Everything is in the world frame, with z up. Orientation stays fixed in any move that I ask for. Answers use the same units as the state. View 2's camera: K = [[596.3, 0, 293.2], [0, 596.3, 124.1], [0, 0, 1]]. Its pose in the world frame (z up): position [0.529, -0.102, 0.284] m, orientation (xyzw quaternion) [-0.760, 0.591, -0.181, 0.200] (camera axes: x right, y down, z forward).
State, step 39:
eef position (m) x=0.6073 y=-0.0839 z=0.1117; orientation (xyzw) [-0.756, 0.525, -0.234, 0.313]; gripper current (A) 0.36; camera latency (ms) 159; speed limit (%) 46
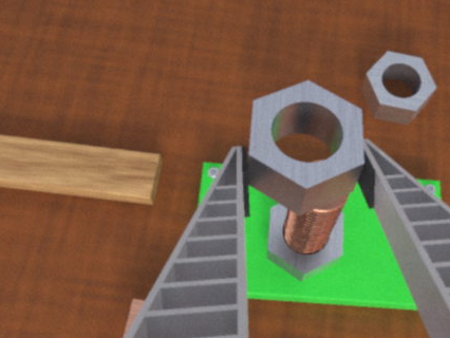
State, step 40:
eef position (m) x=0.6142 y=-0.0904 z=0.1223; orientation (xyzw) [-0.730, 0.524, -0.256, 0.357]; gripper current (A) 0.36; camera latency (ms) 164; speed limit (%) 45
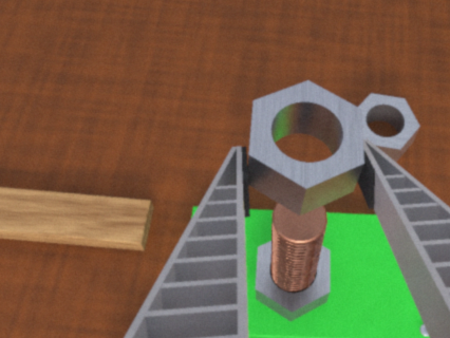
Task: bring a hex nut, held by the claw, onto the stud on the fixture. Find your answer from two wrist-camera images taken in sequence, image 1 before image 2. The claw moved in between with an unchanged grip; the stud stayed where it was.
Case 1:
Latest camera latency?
164 ms

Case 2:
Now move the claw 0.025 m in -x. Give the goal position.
x=0.5892 y=-0.0904 z=0.1223

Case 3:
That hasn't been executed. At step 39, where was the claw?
x=0.6073 y=-0.0839 z=0.1117
